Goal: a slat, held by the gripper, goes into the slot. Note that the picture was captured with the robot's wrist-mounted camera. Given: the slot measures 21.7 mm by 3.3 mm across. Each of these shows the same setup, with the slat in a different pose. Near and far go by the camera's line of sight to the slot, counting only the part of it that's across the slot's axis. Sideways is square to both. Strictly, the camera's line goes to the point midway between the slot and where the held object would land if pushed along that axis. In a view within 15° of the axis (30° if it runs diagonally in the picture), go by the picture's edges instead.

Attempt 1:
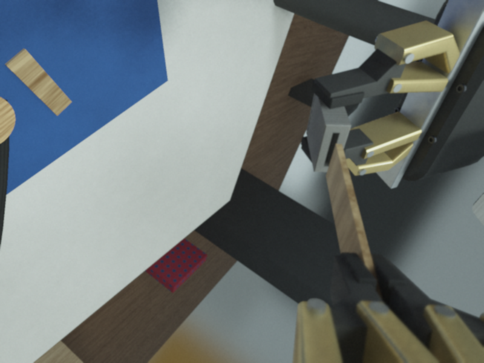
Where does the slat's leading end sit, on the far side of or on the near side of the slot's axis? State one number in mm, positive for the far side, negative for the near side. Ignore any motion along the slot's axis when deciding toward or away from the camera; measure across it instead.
0.1
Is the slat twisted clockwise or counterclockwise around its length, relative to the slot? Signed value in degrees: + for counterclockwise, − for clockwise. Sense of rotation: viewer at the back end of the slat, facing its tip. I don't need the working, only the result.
0
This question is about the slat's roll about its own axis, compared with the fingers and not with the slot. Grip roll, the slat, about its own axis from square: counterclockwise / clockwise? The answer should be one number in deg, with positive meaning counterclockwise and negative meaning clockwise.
0

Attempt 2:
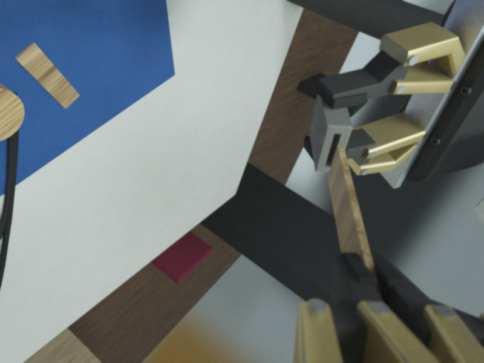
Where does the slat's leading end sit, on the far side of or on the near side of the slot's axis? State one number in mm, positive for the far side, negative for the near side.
0.0
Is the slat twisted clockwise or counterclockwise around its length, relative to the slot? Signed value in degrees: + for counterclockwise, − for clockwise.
0
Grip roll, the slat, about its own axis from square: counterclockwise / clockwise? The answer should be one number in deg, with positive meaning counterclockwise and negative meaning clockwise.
0

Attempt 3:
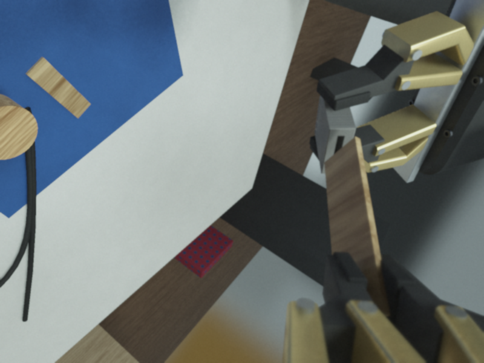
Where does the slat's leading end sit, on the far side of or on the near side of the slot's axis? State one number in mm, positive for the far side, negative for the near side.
-6.2
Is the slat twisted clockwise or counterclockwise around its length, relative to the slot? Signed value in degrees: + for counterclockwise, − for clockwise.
-30
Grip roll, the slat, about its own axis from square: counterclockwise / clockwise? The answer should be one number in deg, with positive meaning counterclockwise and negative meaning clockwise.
-25

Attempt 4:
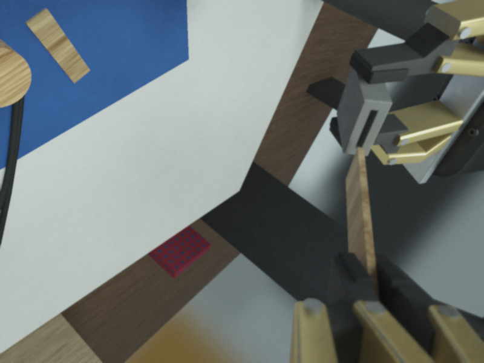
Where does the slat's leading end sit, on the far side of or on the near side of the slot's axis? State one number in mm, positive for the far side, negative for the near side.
15.1
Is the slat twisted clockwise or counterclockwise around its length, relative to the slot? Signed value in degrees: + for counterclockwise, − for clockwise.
2
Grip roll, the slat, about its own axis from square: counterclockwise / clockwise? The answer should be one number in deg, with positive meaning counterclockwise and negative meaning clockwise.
0

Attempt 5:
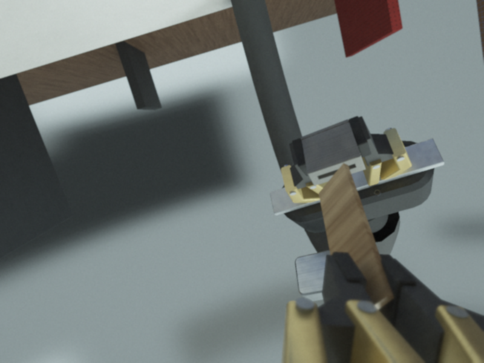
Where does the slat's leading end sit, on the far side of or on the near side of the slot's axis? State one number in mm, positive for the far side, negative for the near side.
-13.8
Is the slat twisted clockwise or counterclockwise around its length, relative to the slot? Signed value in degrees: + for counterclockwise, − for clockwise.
36
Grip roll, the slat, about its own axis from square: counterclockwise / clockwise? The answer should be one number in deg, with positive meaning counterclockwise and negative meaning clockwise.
-24

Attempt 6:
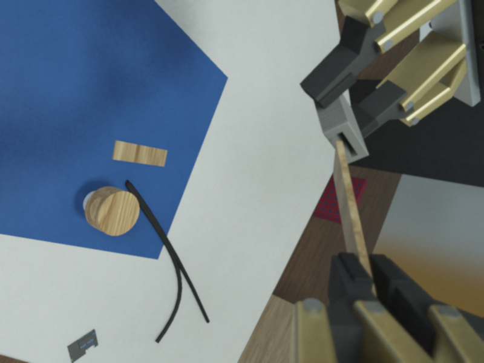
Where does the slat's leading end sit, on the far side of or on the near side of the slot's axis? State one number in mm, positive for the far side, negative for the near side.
0.7
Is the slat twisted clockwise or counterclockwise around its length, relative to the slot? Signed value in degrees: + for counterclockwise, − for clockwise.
-27
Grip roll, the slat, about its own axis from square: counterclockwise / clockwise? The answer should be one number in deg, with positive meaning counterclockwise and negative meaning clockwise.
10

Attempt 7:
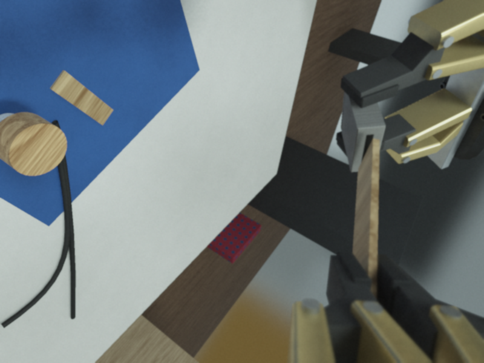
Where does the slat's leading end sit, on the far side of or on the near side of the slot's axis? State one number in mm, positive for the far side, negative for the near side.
-1.9
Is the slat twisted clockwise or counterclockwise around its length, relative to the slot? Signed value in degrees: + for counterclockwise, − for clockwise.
-10
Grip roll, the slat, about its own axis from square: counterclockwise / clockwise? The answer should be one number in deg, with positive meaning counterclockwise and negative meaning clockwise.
0

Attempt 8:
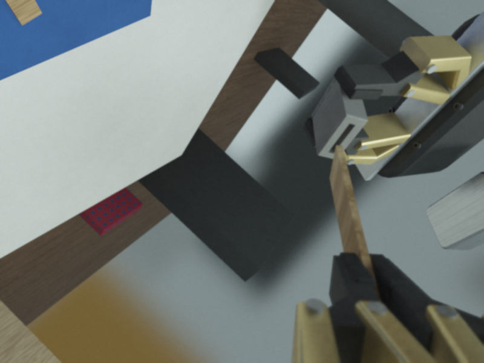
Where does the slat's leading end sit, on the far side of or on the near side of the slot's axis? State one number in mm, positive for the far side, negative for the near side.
-2.8
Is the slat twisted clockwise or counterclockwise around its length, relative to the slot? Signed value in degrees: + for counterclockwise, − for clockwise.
20
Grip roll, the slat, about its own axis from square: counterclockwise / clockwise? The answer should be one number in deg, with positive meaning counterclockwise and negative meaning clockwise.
5
